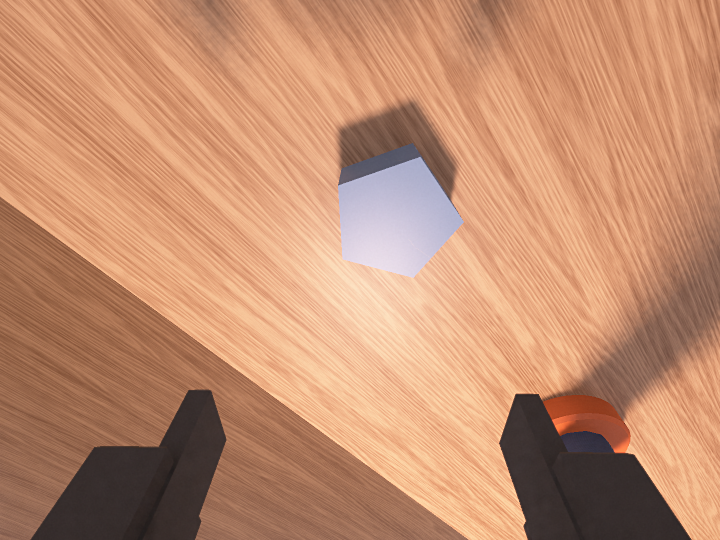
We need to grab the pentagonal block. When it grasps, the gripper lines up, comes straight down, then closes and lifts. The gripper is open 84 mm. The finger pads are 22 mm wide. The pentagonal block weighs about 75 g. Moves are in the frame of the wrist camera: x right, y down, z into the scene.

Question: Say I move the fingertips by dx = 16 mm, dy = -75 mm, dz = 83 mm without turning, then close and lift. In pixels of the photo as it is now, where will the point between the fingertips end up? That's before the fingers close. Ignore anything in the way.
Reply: [392, 209]

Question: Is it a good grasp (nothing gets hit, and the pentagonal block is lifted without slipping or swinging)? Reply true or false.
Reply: true
